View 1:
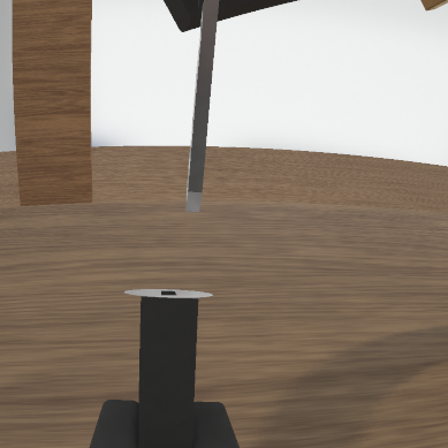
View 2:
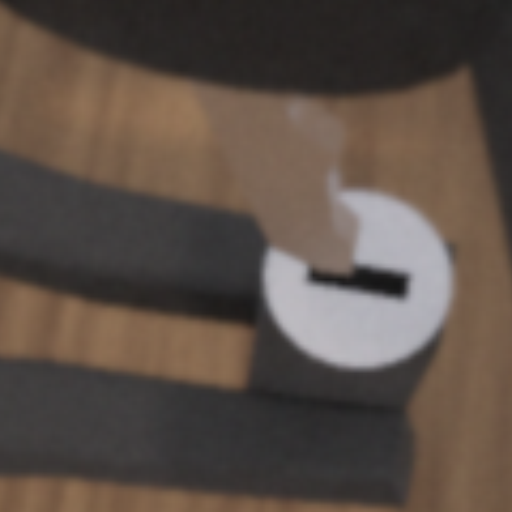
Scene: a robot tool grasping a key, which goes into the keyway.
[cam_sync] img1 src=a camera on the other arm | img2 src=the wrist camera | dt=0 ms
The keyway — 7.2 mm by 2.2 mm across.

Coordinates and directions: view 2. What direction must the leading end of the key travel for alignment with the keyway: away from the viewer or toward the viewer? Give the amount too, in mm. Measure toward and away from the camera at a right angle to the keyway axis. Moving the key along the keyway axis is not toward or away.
away, 3.0 mm

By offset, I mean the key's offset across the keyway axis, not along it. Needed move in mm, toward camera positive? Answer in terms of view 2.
-3.0 mm

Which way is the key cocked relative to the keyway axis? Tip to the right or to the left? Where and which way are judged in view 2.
right

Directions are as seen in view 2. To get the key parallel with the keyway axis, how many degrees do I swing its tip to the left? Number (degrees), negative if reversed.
12
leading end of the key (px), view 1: (192, 210)
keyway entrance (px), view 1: (168, 293)
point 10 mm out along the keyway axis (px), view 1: (171, 224)
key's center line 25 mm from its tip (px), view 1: (207, 35)
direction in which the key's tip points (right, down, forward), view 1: [-0.08, 0.92, 0.37]
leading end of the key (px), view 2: (337, 258)
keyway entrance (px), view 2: (358, 278)
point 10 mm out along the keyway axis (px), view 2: (373, 233)
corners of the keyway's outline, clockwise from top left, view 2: (309, 254), (411, 273), (407, 301), (304, 283)
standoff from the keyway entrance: 12.0 mm
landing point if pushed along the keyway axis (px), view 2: (322, 310)
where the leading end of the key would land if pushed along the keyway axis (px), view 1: (188, 295)

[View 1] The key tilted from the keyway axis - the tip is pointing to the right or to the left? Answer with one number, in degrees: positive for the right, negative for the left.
-2

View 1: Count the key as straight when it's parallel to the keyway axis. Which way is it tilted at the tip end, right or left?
left

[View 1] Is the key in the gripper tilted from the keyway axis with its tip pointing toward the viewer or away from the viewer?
away
